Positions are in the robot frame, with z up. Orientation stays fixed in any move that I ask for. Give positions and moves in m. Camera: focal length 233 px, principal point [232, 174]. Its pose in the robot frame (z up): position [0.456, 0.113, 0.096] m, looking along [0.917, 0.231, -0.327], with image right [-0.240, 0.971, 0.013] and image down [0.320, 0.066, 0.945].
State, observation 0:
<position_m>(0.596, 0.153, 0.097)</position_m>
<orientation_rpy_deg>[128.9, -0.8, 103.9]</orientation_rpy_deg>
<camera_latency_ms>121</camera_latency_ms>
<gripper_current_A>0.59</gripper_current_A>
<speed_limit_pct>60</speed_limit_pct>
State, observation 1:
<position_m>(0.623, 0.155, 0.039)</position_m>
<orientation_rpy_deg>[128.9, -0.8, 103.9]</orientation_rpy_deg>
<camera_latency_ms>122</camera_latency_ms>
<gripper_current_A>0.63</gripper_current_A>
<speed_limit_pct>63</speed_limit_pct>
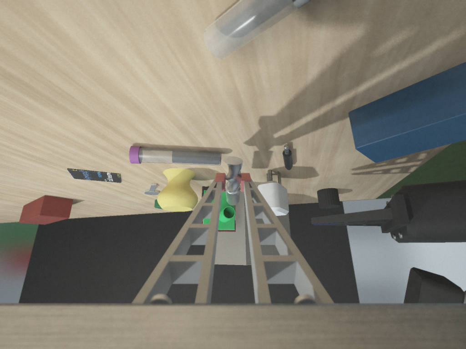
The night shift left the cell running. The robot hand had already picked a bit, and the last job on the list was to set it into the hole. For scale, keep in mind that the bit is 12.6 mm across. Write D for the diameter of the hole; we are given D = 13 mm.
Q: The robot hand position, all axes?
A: (0.623, 0.155, 0.039)

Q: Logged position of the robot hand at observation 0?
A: (0.596, 0.153, 0.097)
